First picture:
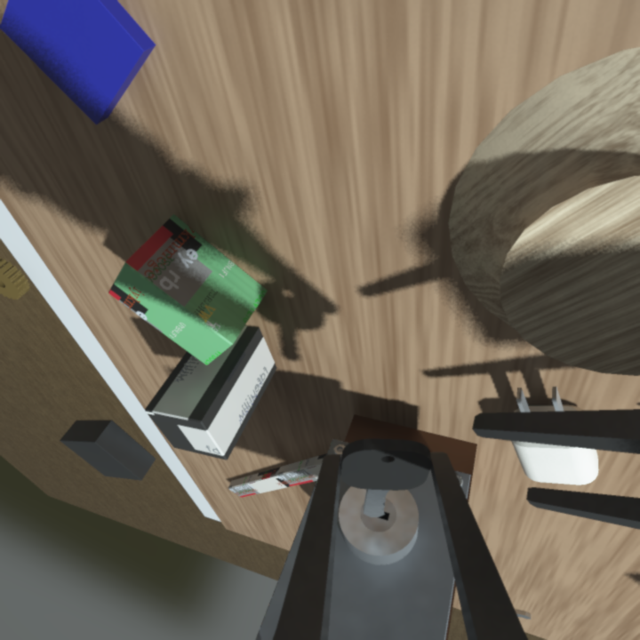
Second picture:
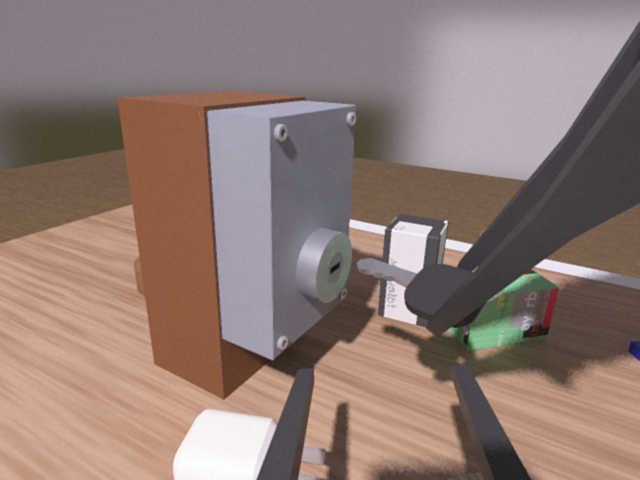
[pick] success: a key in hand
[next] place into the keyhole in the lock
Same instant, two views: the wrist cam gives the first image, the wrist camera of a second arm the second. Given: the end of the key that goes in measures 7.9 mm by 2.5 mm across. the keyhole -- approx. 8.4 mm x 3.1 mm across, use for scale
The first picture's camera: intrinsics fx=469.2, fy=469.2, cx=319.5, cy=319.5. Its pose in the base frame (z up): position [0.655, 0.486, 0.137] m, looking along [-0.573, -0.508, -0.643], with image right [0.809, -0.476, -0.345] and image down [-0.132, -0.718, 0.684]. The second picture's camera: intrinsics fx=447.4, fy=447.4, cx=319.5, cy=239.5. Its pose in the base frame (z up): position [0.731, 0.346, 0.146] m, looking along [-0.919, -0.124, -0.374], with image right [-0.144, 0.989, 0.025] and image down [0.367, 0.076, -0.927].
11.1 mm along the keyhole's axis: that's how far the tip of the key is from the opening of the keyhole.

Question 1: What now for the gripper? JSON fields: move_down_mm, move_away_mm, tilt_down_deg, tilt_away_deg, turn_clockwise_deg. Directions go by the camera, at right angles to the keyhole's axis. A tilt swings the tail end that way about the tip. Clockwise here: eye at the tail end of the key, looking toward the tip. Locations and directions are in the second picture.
{"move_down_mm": 4.4, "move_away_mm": 2.4, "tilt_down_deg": -4, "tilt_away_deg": 7, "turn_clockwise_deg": 18}
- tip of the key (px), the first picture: (373, 513)
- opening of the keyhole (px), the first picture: (378, 513)
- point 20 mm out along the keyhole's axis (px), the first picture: (376, 489)
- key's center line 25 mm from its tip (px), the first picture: (380, 484)
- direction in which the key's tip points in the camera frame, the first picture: [0.00, 0.69, 0.73]
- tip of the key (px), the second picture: (359, 263)
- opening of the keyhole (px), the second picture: (335, 268)
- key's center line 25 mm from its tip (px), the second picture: (413, 282)
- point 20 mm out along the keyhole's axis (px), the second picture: (378, 280)
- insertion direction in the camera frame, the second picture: [-0.85, -0.22, 0.48]
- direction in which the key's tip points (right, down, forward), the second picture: [-0.78, -0.25, 0.58]
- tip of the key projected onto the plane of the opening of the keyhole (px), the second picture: (335, 257)
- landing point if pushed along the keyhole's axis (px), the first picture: (374, 526)
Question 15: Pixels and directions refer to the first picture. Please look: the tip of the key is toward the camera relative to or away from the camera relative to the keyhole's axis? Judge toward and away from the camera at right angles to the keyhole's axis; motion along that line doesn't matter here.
toward
